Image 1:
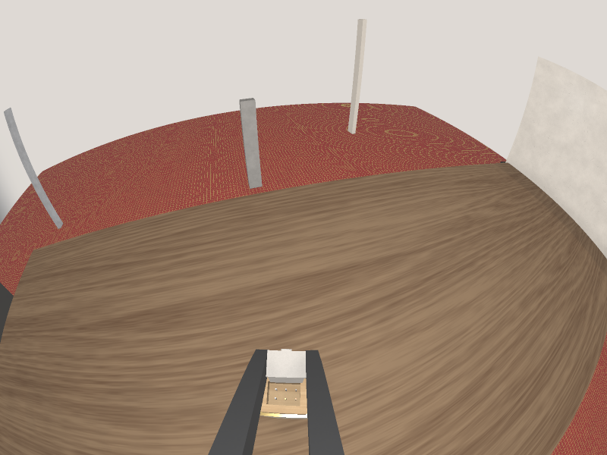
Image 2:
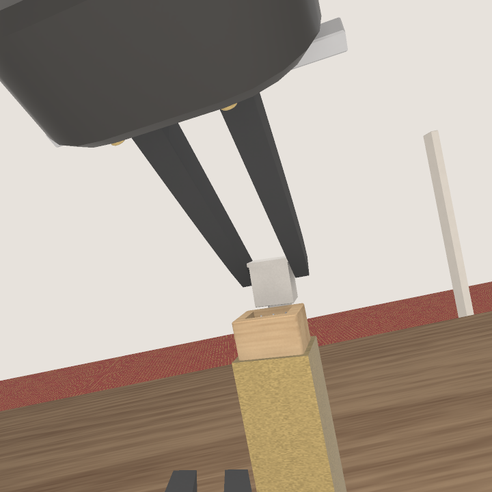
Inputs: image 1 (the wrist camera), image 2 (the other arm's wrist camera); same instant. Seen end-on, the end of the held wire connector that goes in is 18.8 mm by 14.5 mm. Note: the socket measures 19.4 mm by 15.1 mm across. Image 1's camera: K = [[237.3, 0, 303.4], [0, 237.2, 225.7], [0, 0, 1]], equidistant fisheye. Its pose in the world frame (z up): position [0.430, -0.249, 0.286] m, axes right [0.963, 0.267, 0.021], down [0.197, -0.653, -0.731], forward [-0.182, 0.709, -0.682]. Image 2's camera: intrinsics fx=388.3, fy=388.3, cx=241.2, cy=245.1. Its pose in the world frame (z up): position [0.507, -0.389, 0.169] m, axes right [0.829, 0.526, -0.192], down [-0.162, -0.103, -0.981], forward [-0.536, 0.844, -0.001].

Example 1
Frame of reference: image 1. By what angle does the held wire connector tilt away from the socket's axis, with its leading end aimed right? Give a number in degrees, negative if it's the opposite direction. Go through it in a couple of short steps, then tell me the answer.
Leading end at [286, 371]
20 mm back along its center line: [286, 364]
If it were straight, that would be at [284, 364]
The difference has a component of 1.4 px right
At about 1.9 px/mm, that's 1.4 / 1.9 = 0.7 mm
Its rear end leans asin(0.7 / 20) = 2° that way, so its leading end points left
So: -2
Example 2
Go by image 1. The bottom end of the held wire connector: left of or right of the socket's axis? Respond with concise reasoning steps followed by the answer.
Leading end at [286, 371], socket at [283, 393]
Gap along the axis ≈ 1.7 mm
Pushed straight in, it lands at [286, 372]
Its miss has a component of 2.3 px right
Scale that way ≈ 1.68 px/mm
Offset = 2.3 / 1.68 = 1.4 mm
So: Right
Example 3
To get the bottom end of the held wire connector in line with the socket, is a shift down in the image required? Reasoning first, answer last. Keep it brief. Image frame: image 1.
Leading end at [286, 371], socket at [283, 393]
Gap along the axis ≈ 1.7 mm
Pushed straight in, it lands at [286, 372]
Its miss has a component of 21.5 px up in the image
Scale that way ≈ 1.54 px/mm
Offset = 21.5 / 1.54 = 14.0 mm
So: Yes
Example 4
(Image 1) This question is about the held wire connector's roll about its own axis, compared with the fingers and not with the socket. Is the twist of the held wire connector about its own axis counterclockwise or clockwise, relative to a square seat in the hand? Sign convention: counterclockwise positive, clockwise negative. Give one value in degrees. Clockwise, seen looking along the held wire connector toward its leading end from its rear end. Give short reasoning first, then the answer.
Across its leading end, its midline runs from [270, 371] to [302, 371]
Square in the fingers, that would run from [270, 371] to [302, 371]
So it's rolled about 0°
So: 0
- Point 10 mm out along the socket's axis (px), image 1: [282, 391]
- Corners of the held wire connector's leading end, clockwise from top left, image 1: [271, 359], [302, 360], [302, 383], [270, 382]
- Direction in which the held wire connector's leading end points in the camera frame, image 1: [-0.06, 0.72, 0.69]
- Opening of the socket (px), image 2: [269, 312]
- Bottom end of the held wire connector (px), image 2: [277, 302]
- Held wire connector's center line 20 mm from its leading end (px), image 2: [270, 262]
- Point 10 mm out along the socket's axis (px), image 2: [264, 291]
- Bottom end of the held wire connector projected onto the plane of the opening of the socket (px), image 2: [277, 305]
